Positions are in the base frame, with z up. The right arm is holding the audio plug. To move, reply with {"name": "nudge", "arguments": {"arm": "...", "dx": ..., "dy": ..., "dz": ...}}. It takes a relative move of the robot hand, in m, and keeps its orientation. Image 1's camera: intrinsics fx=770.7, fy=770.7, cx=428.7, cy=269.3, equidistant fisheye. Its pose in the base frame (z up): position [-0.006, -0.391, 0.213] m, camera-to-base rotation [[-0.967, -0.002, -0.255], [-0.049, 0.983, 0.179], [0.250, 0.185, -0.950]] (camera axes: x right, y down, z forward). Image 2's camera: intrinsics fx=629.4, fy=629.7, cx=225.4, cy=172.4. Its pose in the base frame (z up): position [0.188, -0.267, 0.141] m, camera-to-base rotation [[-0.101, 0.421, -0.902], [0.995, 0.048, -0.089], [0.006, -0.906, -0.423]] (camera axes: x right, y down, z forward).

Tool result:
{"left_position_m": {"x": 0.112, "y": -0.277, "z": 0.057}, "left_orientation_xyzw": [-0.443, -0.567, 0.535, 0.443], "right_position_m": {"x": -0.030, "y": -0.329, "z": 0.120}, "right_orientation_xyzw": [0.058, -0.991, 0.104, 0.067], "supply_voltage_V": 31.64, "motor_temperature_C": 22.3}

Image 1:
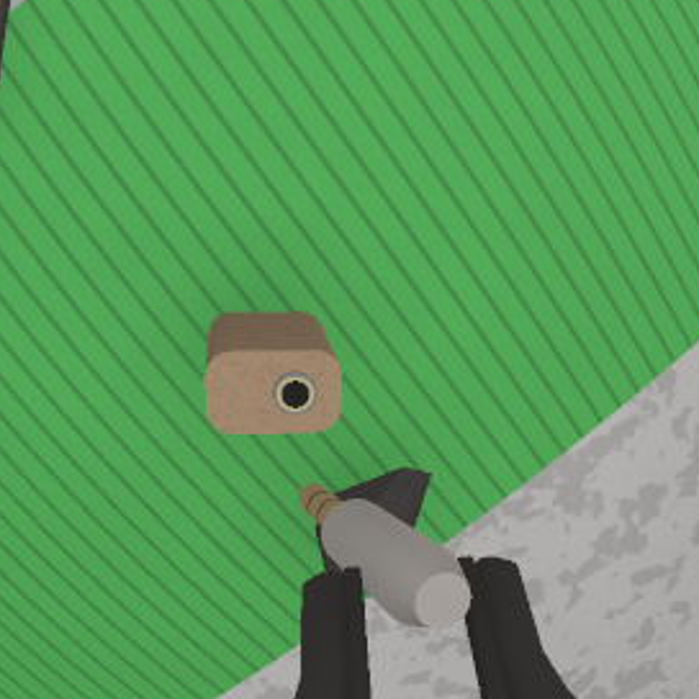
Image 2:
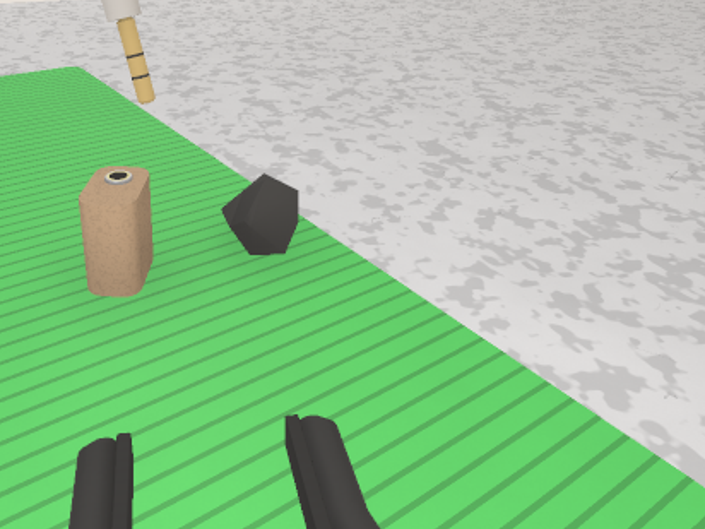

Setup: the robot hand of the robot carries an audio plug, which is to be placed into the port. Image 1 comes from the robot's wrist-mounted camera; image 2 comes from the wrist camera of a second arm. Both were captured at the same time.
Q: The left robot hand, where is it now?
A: {"x": 0.112, "y": -0.277, "z": 0.057}
